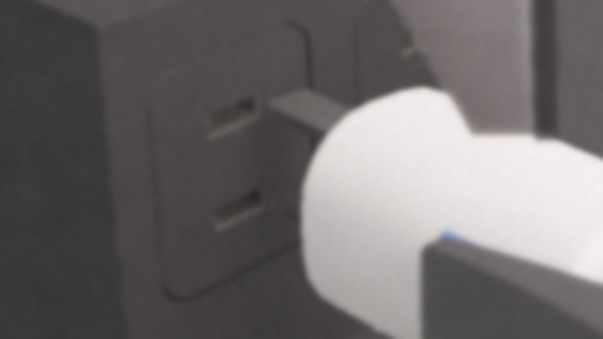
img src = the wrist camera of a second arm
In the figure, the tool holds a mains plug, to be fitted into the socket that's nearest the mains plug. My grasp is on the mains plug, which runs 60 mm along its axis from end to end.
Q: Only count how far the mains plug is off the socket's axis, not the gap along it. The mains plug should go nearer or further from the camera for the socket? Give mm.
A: Nearer, 4.0 mm.
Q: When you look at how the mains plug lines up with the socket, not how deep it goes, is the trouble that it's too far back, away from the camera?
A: Yes
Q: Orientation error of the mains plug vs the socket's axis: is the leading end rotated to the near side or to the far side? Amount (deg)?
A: far side, 5.1°
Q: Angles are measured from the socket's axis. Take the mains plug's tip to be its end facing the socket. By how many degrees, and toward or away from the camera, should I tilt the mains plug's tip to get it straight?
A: 5.1 degrees, toward the camera.
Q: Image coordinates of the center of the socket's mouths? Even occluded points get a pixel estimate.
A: (237, 162)
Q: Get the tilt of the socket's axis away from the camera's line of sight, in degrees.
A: 46.6°
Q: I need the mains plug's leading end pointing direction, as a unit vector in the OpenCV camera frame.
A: [-0.72, -0.28, 0.63]
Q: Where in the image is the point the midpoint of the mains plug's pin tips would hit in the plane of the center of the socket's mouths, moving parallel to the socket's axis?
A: (272, 141)
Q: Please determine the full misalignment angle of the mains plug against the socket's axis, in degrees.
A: 5.2°
